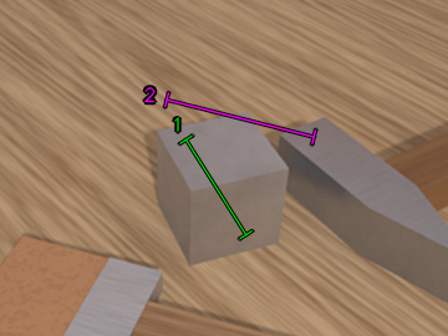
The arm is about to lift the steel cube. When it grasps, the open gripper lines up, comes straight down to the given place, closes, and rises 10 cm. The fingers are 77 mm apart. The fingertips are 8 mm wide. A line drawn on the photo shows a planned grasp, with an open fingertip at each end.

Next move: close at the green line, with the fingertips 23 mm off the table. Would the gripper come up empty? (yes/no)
no
